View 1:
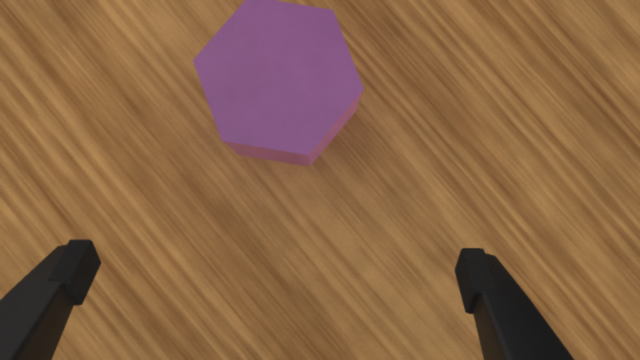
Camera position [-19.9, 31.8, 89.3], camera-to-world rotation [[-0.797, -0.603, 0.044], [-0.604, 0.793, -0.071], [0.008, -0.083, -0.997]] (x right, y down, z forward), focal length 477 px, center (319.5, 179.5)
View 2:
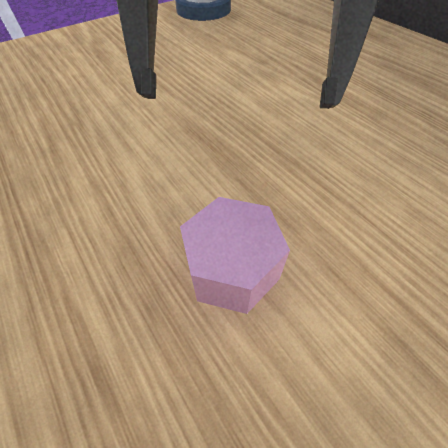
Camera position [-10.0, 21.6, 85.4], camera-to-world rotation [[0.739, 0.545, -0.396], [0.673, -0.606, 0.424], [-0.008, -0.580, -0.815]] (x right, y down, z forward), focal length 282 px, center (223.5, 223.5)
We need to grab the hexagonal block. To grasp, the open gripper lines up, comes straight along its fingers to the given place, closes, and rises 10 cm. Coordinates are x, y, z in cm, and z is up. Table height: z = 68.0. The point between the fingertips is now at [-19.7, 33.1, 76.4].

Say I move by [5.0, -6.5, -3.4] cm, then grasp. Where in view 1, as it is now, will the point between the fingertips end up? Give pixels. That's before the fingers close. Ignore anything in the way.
[285, 11]

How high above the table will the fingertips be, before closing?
5.0 cm

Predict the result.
The fingers miss it, and close on air.
